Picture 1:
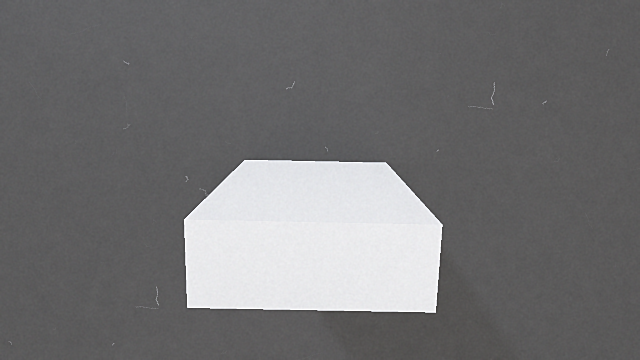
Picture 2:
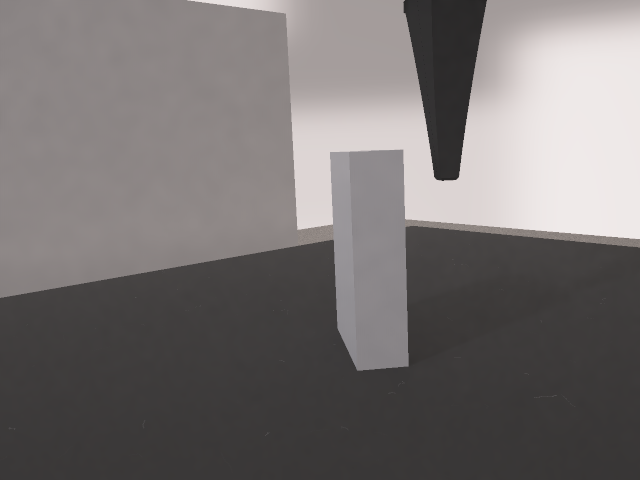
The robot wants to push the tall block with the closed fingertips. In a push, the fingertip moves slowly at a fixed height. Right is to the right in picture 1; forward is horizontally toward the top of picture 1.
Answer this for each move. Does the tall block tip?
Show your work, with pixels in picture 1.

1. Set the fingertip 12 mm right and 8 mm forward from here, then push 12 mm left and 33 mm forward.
Center of mass: (314, 215)
Path: (354, 351) to (311, 242)
The push is 78 mm up, and the edge of the base is 13 mm past the center of mass.
Tipping takes table friction over about 0.2, and most tables have more.
Answer: Yes.
